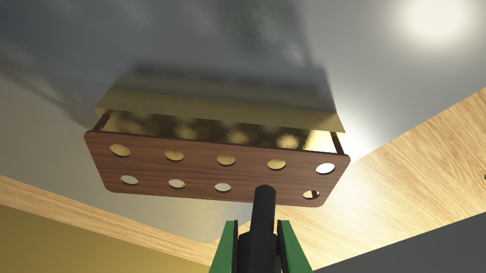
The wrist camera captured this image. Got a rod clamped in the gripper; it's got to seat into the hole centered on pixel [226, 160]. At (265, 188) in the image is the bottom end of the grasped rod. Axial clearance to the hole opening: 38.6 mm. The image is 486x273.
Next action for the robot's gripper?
Tilt the rod's tail end 8.2° right, pivoting on its leading end. Shift the rod 25 mm left and 20 mm to the far side. Then slide it straight in.
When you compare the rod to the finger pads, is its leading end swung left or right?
Right
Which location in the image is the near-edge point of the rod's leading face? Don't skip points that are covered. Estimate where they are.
(266, 184)
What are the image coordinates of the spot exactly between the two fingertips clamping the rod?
(257, 225)
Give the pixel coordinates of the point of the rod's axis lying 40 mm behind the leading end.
(258, 264)
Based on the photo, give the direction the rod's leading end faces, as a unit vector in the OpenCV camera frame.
[0.15, -0.70, 0.70]
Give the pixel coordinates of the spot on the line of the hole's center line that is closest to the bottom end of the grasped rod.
(222, 207)
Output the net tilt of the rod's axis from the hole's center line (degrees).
8.4°
